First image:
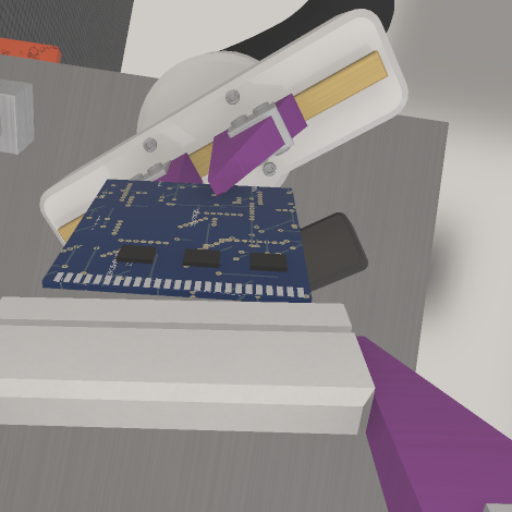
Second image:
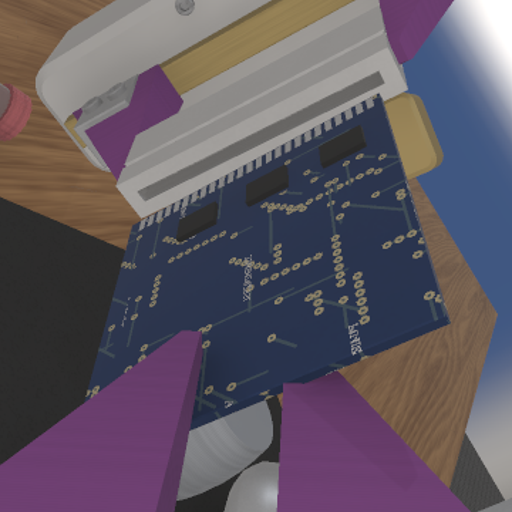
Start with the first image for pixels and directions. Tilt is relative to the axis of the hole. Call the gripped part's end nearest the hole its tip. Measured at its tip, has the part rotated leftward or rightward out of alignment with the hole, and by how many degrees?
Leftward, 3.3°

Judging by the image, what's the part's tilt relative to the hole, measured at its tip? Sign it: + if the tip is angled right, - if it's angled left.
-3.3°

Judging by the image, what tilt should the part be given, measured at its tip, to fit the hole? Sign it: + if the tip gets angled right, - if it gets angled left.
3.3°
